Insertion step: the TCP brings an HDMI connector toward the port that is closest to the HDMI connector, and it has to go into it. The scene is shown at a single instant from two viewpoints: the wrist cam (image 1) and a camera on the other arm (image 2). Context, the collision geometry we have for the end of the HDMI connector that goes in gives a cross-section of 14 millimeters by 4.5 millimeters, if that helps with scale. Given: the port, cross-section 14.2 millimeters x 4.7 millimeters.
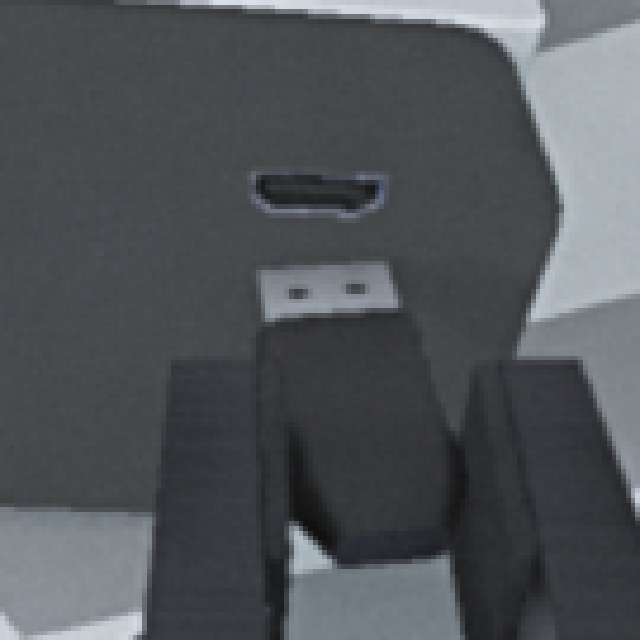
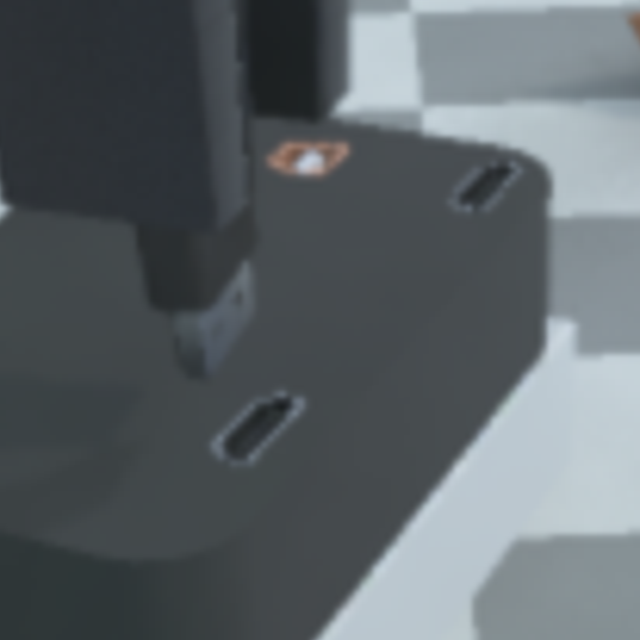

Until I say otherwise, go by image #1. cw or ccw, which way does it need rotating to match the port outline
cw
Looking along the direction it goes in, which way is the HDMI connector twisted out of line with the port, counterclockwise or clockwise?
It's twisted 6° counterclockwise out of line.
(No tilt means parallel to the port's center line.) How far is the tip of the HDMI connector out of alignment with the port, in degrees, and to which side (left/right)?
5 degrees, left
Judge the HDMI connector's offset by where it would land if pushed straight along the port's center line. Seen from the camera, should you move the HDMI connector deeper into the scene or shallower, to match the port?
Shallower
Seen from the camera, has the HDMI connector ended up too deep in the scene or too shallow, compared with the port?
Too deep
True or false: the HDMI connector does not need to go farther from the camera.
True
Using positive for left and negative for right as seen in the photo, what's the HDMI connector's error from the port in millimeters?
+1 mm
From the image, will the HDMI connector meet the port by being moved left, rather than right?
No
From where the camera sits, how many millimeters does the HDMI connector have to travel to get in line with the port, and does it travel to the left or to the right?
1 mm, to the right
